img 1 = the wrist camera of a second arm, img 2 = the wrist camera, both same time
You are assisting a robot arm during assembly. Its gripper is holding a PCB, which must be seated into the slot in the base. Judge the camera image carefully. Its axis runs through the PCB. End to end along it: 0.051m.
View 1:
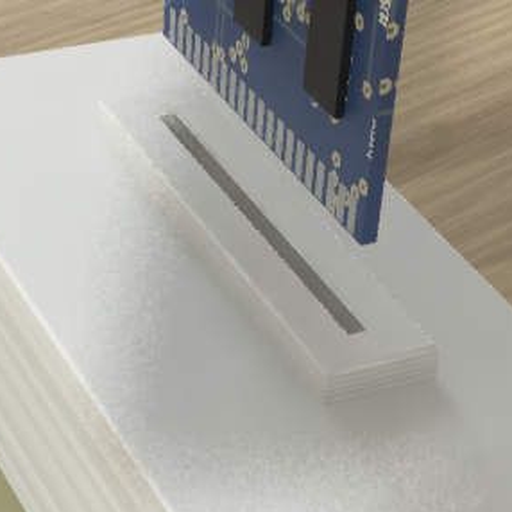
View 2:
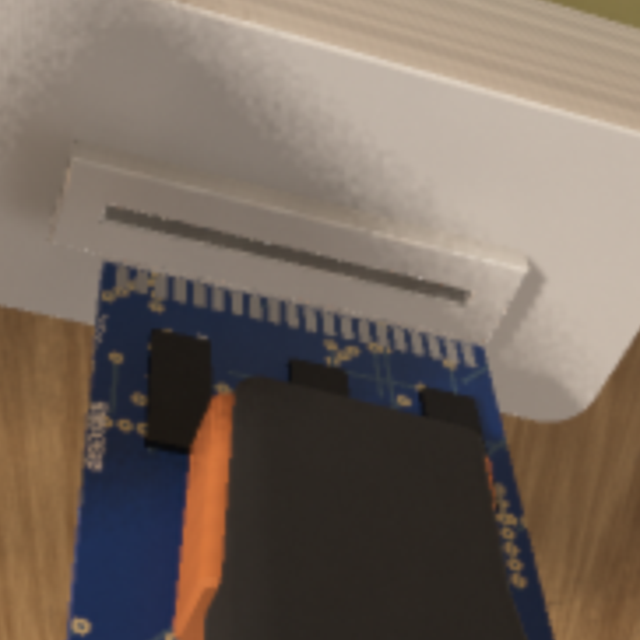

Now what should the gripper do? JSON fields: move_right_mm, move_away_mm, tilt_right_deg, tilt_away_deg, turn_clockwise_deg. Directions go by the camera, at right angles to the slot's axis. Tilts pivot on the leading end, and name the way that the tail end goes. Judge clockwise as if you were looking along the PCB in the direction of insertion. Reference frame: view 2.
{"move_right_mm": 0.0, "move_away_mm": 0.0, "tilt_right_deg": 0, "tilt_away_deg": 0, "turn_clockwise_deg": 0}
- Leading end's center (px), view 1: [261, 132]
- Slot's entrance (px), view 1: [255, 212]
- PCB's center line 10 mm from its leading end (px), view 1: [268, 34]
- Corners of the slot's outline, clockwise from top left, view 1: [158, 113], [174, 110], [368, 327], [349, 332]
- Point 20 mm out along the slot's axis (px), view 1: [270, 22]
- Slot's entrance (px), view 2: [293, 258]
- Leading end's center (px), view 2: [298, 309]
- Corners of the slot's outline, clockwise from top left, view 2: [107, 206], [473, 293], [466, 306], [102, 220]
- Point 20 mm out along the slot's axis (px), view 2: [304, 382]
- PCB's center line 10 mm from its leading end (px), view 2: [303, 374]
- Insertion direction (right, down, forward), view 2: [-0.07, -0.62, 0.78]
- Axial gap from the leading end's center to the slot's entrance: 8.8 mm
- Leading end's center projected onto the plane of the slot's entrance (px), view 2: [294, 258]
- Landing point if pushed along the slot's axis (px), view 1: [254, 212]
